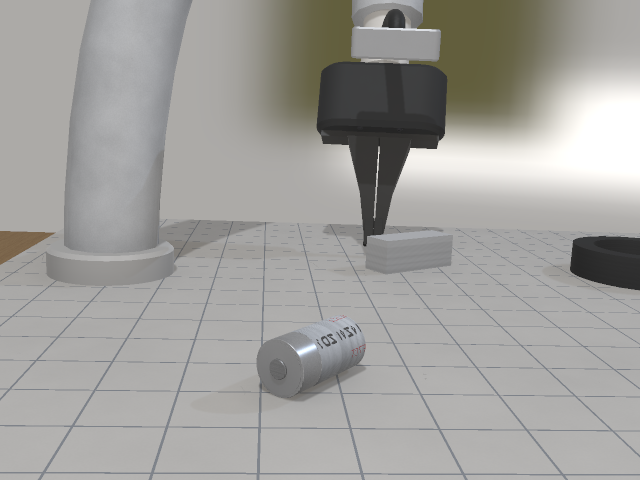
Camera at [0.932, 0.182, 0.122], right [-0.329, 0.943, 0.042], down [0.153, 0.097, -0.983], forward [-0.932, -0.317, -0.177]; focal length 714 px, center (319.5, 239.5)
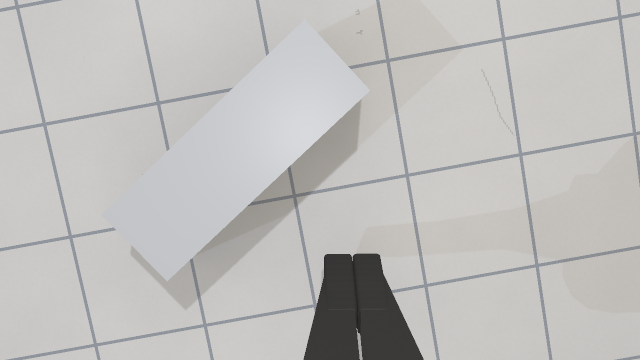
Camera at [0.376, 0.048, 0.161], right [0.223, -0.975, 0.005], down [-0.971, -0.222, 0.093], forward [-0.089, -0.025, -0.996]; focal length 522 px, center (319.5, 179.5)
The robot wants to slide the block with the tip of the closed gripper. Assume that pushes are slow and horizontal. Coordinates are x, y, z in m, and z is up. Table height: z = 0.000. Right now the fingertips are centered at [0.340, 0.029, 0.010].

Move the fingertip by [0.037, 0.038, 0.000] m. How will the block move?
It slides, and turns counterclockwise by about 30° (seen from above).

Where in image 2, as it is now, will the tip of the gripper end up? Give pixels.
[253, 113]

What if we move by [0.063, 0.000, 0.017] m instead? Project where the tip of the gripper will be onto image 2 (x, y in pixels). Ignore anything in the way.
[413, 42]

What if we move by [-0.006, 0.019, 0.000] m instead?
[284, 269]
